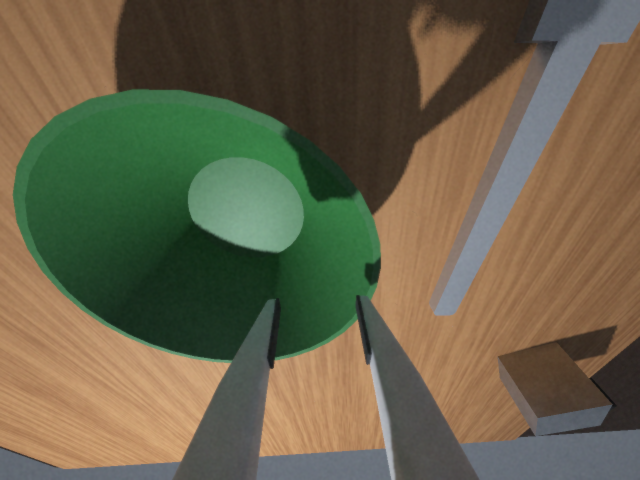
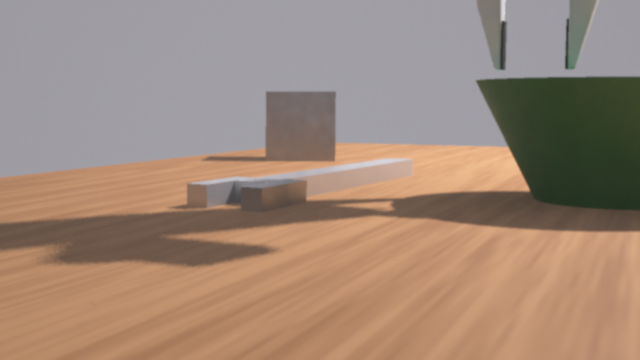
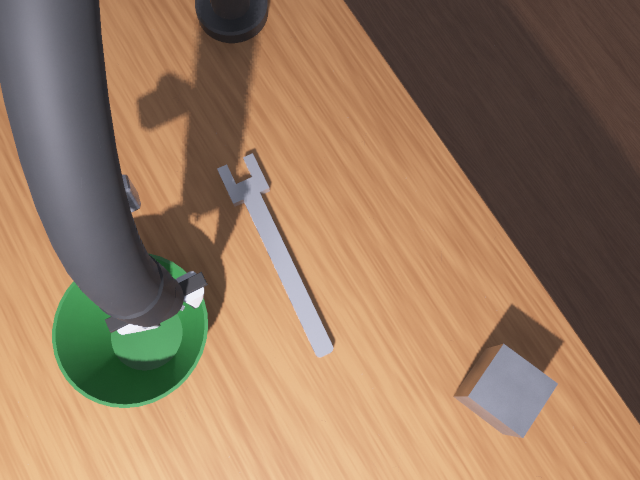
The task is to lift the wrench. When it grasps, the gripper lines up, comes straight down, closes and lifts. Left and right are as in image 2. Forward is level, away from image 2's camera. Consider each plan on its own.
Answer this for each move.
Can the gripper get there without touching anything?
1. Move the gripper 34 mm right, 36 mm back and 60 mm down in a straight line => Yes
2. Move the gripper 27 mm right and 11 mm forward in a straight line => Yes
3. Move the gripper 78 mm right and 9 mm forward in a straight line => Yes
